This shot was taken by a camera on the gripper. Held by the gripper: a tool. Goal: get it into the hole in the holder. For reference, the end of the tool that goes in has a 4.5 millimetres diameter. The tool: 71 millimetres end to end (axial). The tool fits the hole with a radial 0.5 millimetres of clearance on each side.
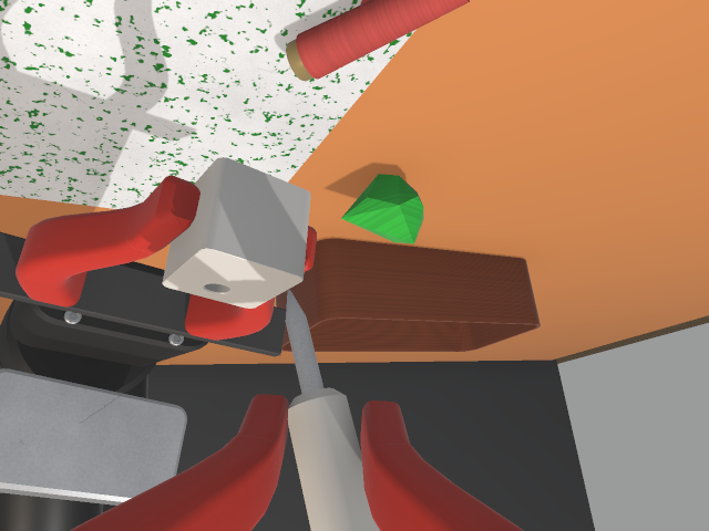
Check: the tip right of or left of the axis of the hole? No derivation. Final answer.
Right
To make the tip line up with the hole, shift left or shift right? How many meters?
Left, 0.0153 m
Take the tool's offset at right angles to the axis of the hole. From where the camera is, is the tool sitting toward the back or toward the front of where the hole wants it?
front
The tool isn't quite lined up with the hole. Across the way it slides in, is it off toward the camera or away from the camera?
toward
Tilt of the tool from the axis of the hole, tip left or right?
Left
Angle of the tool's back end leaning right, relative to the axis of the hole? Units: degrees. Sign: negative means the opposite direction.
17
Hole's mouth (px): x=217, y=289
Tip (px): x=289, y=290
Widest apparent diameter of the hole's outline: 26 px
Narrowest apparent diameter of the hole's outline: 9 px
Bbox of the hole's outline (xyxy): [204, 284, 230, 293]
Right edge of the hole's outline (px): x=230, y=290
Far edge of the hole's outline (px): x=217, y=293
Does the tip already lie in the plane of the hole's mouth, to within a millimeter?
Yes
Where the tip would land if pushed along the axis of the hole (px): x=289, y=289
